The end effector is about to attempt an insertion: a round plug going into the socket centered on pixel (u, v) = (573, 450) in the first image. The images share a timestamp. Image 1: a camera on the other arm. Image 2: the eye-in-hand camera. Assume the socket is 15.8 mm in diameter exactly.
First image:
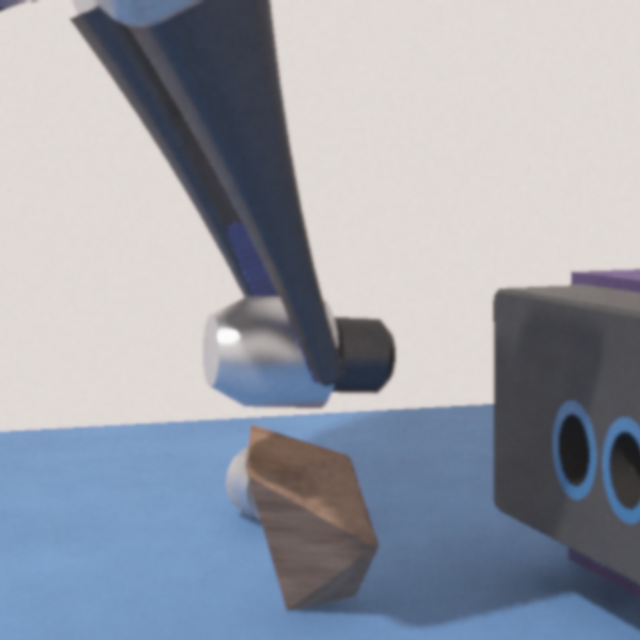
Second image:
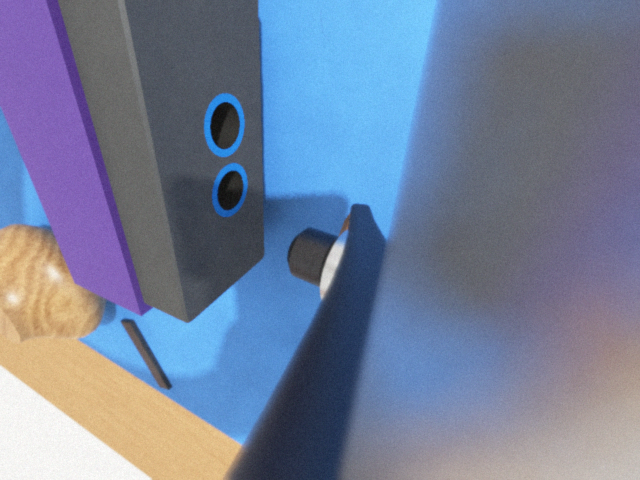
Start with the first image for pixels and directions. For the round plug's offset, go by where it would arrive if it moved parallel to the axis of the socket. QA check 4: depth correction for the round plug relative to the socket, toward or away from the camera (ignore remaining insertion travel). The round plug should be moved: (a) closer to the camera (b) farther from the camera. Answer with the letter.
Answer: b
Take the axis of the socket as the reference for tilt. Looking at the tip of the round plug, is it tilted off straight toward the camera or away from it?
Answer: Away
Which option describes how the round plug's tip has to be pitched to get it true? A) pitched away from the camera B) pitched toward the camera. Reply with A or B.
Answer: B
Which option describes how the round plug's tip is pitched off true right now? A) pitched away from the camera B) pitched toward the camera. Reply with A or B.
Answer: A
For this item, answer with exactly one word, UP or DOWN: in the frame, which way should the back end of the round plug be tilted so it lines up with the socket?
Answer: DOWN
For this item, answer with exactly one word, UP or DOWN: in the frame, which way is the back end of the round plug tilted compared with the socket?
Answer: UP
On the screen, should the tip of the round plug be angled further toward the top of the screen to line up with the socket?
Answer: Yes
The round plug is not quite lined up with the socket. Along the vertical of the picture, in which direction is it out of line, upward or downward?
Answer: Upward
